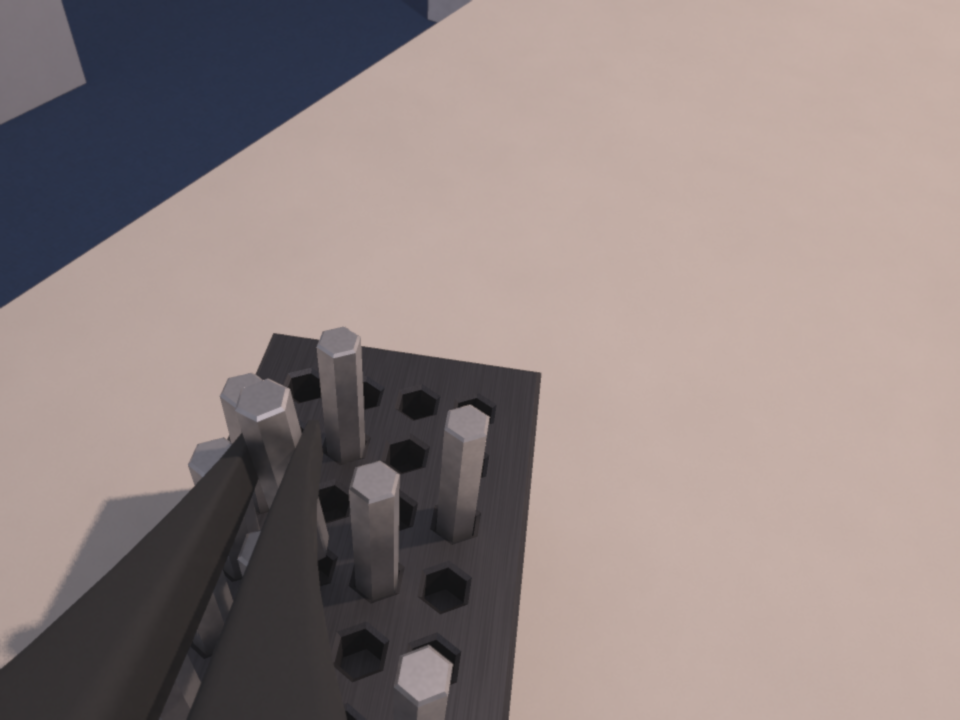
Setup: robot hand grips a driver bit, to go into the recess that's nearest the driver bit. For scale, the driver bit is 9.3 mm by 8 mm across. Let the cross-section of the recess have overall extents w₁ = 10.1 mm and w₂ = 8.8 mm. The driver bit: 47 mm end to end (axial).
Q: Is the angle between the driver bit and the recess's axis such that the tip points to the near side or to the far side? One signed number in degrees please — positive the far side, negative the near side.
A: -2
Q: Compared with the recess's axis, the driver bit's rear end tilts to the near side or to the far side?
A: Far side
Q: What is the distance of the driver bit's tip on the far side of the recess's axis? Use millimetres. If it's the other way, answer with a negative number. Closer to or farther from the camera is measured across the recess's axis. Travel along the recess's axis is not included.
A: 0.7
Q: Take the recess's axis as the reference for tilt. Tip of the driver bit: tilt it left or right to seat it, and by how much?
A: Left by 4°
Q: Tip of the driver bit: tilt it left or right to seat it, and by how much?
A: Left by 4°
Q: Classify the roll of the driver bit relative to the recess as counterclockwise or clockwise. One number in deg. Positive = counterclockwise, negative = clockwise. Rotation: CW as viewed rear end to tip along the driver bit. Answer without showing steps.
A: 7
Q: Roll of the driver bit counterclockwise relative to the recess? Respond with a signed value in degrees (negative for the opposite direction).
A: 7
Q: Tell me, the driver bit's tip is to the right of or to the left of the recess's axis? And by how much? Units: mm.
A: Right, 0.3 mm
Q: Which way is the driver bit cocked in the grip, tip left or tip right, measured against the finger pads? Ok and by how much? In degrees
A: 0 degrees
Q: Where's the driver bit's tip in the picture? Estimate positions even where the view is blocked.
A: [307, 548]
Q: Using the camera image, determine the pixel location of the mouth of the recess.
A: [309, 565]
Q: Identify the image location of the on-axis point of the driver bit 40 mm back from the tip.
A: [270, 424]
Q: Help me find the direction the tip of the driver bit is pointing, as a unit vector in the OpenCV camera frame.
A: [0.00, 0.70, 0.72]
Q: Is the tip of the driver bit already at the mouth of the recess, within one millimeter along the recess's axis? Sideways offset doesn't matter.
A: No
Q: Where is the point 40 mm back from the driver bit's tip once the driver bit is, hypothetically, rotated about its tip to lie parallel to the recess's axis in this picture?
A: [289, 428]
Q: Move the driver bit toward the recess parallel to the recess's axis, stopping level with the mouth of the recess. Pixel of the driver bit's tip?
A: [310, 562]
